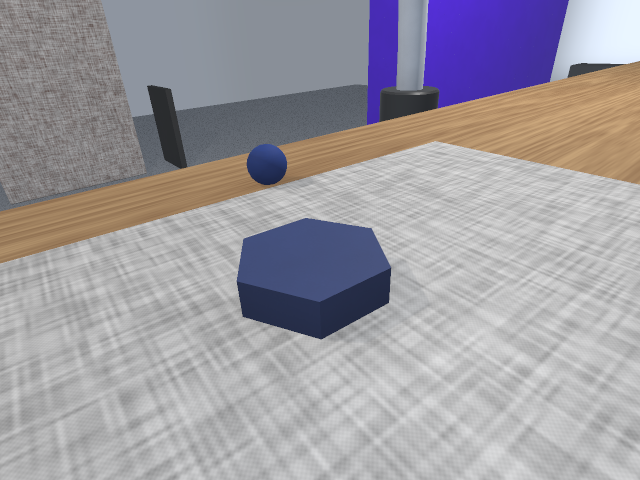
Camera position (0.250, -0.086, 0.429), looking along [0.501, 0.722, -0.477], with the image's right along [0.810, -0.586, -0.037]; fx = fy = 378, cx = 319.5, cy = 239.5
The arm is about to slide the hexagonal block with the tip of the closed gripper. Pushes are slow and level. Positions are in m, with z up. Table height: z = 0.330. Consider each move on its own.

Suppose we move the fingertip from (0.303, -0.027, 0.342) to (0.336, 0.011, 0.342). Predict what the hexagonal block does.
It slides, and turns counterclockwise by about 15° (seen from above).

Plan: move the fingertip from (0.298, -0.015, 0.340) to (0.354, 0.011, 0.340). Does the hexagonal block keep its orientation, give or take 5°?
No.

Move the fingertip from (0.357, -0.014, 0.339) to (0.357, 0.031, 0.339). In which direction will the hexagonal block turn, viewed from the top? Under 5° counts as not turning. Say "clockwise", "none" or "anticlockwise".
anticlockwise

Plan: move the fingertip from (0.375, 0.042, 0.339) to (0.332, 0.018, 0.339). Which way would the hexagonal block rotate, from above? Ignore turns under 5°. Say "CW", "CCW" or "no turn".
CW

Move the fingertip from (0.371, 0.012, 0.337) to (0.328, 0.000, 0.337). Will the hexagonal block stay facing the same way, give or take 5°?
No

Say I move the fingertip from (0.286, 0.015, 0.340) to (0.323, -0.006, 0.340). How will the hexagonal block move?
It slides, and turns counterclockwise by about 25° (seen from above).

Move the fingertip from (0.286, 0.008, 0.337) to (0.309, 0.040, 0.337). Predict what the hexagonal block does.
It slides, and turns clockwise by about 40° (seen from above).

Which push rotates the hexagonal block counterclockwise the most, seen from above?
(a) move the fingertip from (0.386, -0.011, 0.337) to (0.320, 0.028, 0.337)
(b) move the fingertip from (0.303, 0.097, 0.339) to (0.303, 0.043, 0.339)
(b)
